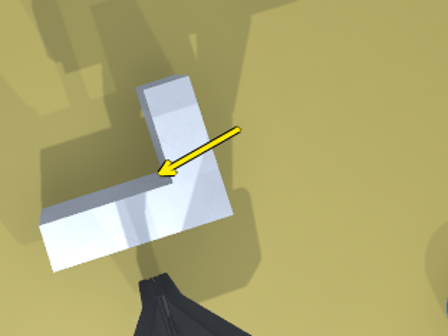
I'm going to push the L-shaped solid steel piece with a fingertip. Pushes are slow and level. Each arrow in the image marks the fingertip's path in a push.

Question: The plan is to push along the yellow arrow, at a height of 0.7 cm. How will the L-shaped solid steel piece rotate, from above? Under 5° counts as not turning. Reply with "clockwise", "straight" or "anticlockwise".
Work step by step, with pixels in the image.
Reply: The push goes from (237, 129) to (161, 173).
In the image, it goes mostly left.
The center of mass is at (146, 182). Projected to the push's height, it's at (144, 178).
The push's line passes through the center of mass.
Pushing left, through the center of mass, slides it with almost no turn.
Answer: straight
